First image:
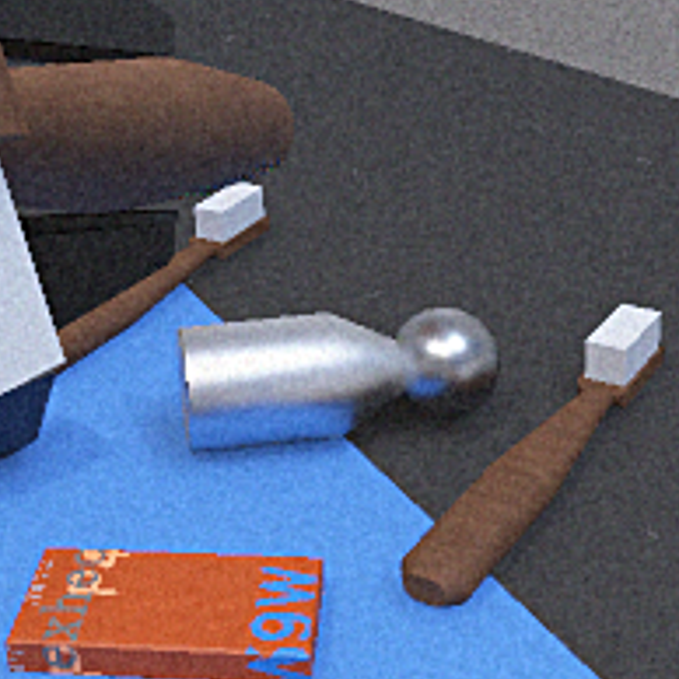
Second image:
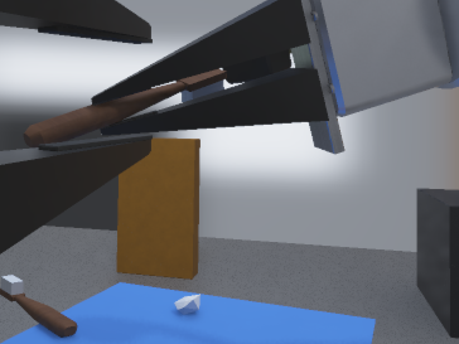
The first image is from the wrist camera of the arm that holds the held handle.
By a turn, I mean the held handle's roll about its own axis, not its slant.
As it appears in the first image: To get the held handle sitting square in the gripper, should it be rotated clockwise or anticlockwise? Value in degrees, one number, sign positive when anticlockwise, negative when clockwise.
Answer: -19
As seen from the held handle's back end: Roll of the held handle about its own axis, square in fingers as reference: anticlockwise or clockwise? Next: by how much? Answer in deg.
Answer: Anticlockwise, 19°
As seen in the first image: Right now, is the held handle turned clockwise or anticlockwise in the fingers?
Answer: Anticlockwise
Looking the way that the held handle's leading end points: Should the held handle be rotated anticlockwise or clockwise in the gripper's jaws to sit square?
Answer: Clockwise
